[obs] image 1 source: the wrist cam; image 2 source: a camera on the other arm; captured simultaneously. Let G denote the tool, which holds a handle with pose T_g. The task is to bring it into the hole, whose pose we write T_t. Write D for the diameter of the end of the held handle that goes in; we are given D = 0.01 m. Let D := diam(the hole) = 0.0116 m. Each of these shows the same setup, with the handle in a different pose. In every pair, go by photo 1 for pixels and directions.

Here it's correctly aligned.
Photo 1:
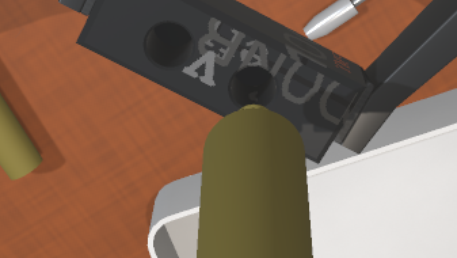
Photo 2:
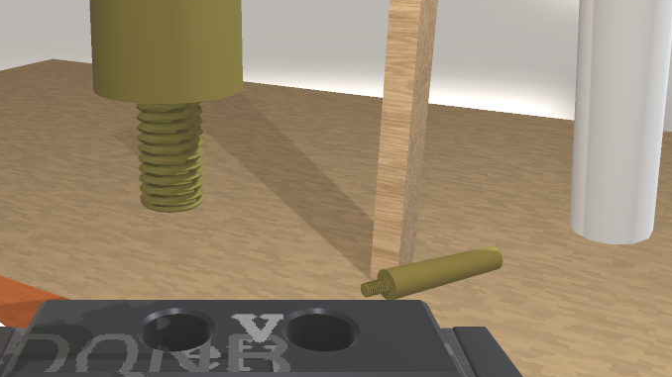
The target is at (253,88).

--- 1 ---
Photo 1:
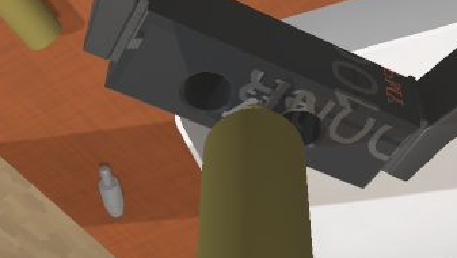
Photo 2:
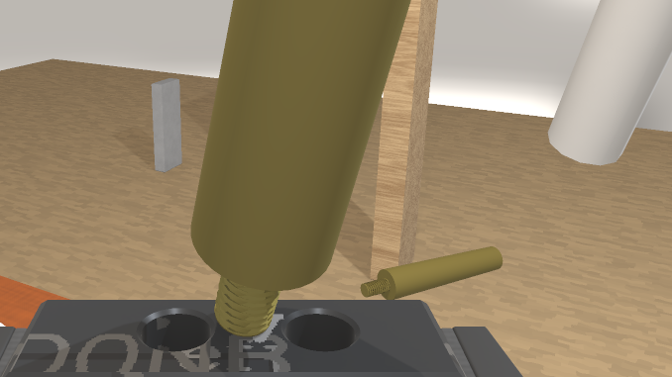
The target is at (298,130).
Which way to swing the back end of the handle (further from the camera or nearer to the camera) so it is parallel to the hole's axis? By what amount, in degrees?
20° further
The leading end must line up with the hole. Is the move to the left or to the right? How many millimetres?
10 mm right
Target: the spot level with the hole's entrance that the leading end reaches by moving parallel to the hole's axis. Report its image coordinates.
(253,118)
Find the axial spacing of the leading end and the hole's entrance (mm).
2

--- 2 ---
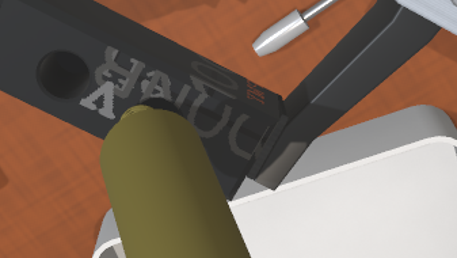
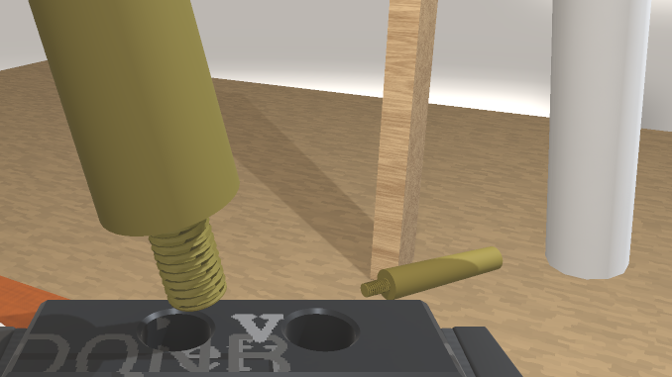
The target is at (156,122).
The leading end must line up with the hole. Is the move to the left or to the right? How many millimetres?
4 mm right
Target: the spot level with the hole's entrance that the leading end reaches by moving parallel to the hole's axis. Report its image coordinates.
(143,113)
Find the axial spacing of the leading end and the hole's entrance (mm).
7

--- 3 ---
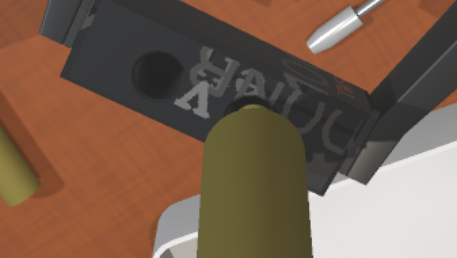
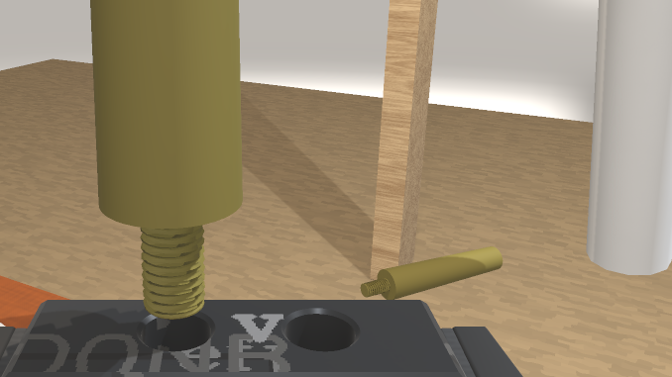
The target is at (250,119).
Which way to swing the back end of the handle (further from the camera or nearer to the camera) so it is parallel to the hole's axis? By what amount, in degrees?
0°
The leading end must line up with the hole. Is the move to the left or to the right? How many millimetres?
1 mm left
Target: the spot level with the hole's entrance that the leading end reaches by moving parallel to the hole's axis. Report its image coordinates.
(253,114)
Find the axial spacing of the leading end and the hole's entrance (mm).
5
